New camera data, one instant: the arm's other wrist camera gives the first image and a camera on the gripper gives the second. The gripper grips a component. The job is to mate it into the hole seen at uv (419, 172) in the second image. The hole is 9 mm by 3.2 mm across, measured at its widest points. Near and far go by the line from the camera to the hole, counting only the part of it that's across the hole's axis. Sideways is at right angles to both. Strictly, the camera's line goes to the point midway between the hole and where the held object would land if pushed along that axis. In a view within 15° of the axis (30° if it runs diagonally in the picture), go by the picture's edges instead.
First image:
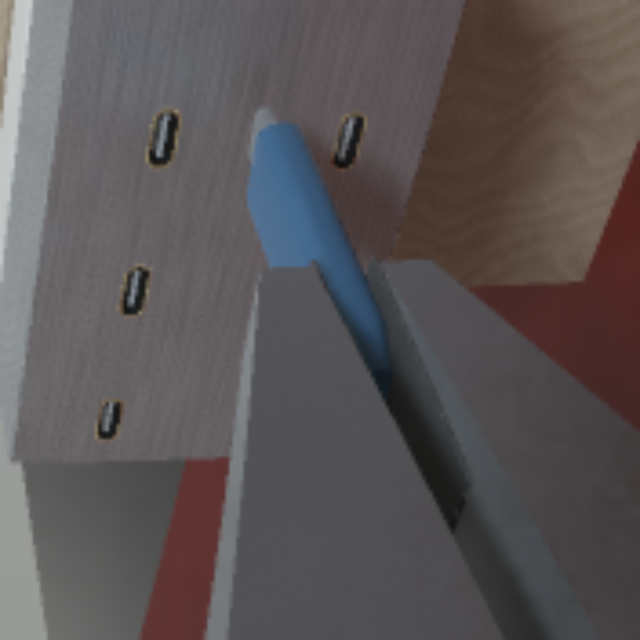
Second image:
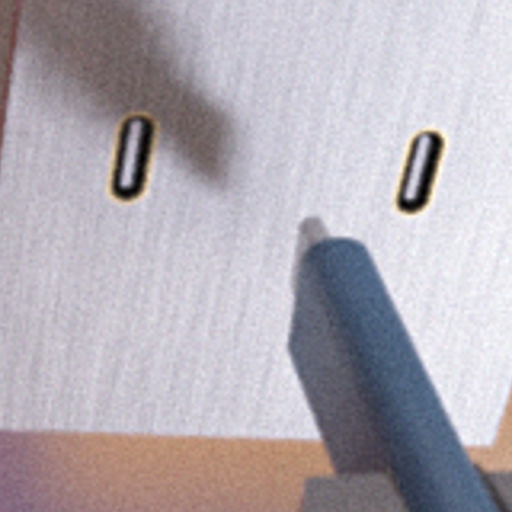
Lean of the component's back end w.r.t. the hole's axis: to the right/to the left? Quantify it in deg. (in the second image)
right, 1°

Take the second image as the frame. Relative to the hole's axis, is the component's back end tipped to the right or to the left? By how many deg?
right, 1°

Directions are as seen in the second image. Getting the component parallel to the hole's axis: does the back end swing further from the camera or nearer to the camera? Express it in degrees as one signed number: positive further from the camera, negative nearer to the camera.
0

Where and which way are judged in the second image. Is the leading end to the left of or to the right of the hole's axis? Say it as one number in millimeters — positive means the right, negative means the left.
-12

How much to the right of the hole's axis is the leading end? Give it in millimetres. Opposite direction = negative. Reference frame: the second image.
-12
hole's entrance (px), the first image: (163, 139)
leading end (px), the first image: (260, 133)
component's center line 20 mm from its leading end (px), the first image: (299, 230)
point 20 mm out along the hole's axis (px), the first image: (195, 232)
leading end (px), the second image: (306, 253)
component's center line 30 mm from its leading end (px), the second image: (403, 476)
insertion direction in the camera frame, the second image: [-0.06, -0.52, 0.85]
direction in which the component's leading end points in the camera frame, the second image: [-0.08, -0.51, 0.85]
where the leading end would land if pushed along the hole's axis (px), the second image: (291, 215)
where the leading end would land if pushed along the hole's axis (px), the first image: (248, 107)

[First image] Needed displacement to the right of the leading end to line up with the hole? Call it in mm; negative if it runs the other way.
-12
